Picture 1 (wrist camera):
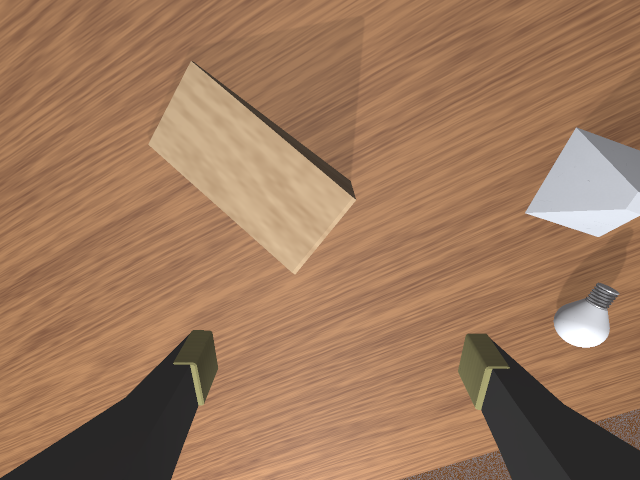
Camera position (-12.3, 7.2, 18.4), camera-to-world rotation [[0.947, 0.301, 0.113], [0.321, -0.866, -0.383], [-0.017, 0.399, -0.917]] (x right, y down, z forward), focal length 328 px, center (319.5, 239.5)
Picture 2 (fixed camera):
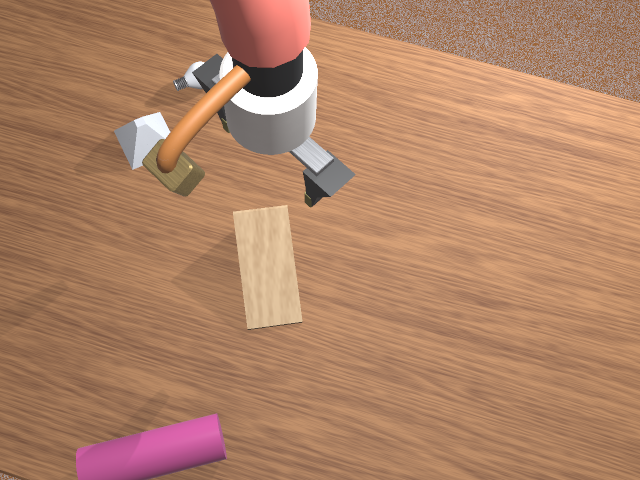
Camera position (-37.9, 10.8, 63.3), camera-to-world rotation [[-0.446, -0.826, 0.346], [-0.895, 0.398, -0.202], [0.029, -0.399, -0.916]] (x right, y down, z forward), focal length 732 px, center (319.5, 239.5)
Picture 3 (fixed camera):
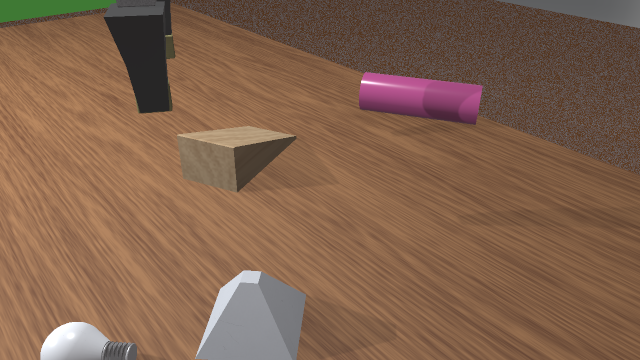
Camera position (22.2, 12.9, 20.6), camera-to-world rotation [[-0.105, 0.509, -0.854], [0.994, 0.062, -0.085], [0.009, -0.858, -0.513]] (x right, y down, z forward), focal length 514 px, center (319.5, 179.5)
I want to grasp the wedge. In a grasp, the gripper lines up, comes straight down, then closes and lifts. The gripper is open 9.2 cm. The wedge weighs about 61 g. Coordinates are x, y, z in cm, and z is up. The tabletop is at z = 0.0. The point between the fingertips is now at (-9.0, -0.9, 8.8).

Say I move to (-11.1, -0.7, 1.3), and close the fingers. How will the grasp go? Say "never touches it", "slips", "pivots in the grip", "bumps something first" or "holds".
slips
